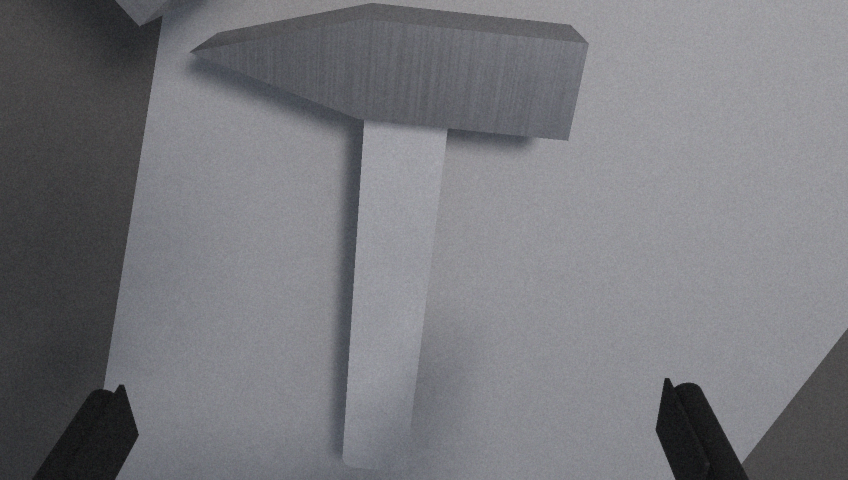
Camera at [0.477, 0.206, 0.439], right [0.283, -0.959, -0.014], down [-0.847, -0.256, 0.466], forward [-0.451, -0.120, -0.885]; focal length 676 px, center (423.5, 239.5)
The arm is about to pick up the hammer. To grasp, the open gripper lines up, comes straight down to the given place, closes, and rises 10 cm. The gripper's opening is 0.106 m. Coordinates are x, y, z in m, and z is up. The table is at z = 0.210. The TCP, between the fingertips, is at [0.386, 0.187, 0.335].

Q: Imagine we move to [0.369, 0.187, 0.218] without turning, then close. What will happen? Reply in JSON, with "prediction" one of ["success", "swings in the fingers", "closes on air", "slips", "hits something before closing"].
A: {"prediction": "swings in the fingers"}

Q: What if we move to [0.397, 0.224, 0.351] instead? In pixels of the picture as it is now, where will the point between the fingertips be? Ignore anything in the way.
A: [189, 374]

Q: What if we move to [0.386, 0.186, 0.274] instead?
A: [408, 259]
